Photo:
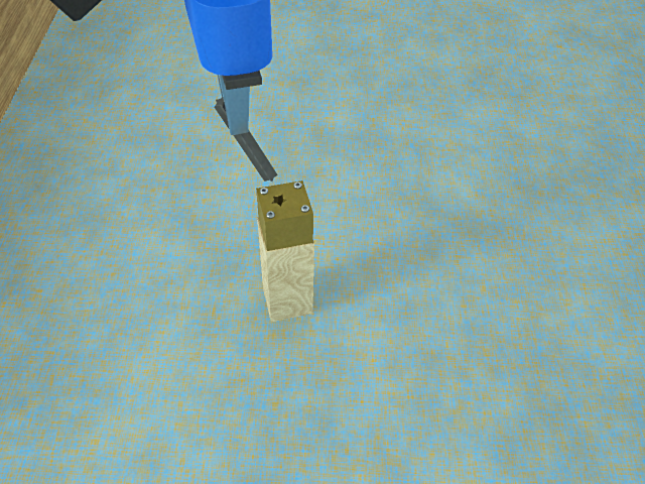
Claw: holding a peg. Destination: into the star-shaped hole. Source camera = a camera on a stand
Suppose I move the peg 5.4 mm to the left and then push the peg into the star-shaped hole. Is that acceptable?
Not yet. That move goes the wrong way. Tilt the peg's back end 22° to the right and 2° further from the camera, pivoting on its tip. Move the peg 5.4 mm to the right. Then guide it straight in.
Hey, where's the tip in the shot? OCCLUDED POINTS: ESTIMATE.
(271, 177)
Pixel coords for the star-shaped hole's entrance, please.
(278, 199)
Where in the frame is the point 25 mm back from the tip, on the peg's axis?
(257, 156)
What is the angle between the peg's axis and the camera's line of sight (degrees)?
47°
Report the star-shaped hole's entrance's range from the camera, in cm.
51.0 cm
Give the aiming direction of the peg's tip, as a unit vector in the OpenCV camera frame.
[0.35, 0.54, 0.77]
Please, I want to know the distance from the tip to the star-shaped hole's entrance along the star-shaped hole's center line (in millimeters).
26.3 mm
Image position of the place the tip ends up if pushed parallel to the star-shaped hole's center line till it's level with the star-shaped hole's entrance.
(272, 200)
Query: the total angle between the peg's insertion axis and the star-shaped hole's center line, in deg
22°
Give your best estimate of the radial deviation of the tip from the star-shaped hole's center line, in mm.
5.4 mm
